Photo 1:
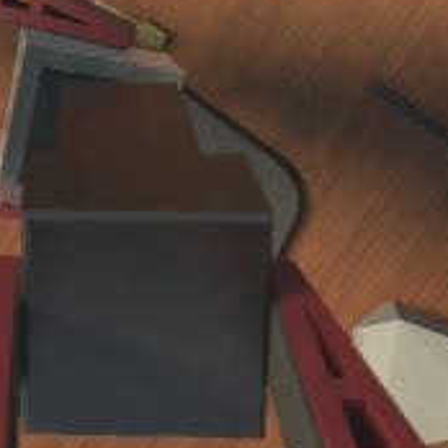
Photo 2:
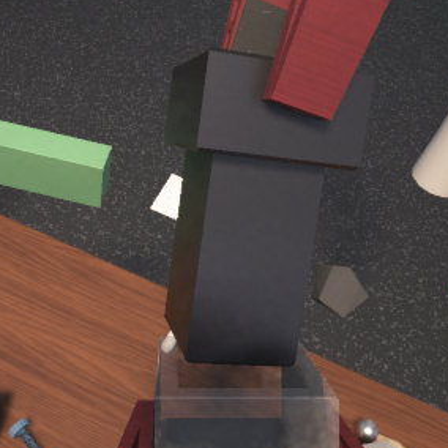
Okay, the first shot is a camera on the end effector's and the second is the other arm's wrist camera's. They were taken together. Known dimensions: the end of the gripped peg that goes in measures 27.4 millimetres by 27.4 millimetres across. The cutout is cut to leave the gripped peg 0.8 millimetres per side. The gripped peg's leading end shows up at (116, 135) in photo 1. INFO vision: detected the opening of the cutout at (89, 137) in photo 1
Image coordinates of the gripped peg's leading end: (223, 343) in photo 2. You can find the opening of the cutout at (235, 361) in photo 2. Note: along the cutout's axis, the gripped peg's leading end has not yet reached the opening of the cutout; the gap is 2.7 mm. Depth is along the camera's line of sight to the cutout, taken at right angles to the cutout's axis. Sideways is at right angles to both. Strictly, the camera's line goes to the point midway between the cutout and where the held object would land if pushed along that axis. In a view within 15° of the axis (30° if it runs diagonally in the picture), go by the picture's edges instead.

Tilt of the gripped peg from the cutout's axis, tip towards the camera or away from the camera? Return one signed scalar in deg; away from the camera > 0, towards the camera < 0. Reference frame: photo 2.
+2

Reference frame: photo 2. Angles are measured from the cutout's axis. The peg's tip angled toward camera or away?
away

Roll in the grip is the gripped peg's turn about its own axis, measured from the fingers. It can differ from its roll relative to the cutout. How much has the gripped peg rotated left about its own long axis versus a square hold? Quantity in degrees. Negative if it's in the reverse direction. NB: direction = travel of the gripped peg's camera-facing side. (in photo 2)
0

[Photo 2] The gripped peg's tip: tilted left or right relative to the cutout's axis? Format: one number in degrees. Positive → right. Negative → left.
-8

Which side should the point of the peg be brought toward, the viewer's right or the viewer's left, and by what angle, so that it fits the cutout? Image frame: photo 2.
The viewer's right, 8°

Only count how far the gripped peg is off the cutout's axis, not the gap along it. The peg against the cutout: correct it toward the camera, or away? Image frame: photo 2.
toward the camera

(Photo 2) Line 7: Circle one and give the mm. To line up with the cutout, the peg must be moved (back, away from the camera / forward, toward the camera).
Forward, toward the camera, 5.6 mm

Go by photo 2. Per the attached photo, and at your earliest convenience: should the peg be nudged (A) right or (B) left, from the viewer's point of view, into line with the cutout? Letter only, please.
A

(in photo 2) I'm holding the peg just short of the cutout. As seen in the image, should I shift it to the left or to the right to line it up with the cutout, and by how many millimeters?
To the right, 3.0 mm

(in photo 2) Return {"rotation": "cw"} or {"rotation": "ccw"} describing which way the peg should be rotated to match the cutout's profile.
{"rotation": "cw"}
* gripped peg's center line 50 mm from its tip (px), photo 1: (133, 251)
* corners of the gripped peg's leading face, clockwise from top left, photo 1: (64, 84), (170, 85), (168, 185), (64, 183)
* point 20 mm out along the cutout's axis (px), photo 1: (99, 164)
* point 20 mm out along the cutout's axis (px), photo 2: (235, 283)
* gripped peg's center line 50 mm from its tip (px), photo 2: (250, 154)
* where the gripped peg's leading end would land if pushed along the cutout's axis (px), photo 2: (223, 353)
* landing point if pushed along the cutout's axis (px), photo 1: (115, 132)

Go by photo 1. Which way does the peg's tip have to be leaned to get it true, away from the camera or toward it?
Away
